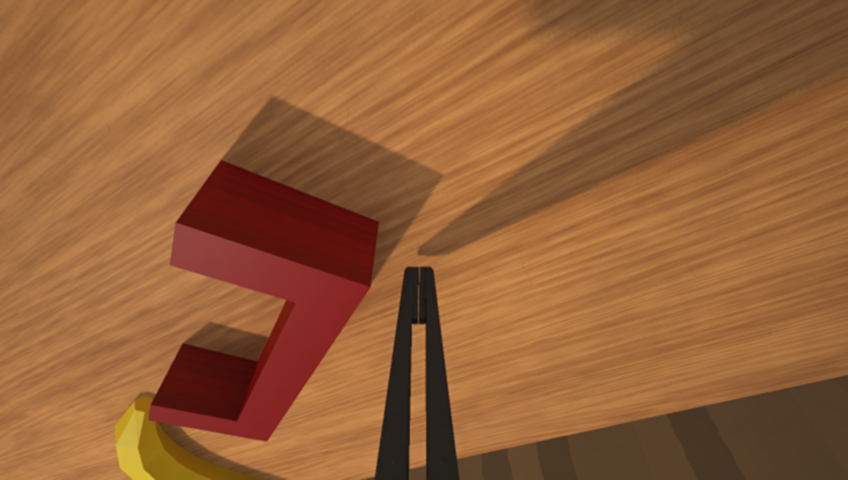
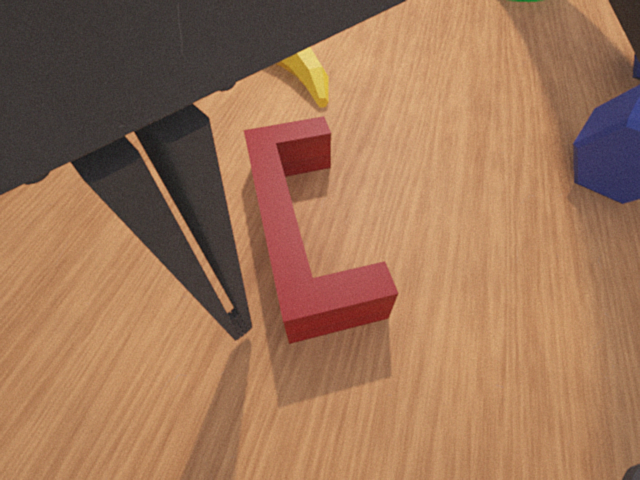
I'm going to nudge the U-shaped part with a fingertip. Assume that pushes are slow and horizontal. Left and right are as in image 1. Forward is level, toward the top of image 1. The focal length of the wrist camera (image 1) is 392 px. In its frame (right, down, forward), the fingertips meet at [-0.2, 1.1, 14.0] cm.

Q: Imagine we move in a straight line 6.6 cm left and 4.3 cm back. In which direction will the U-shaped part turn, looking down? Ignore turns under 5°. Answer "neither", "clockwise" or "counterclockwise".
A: neither

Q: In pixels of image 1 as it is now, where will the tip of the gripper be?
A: [265, 338]
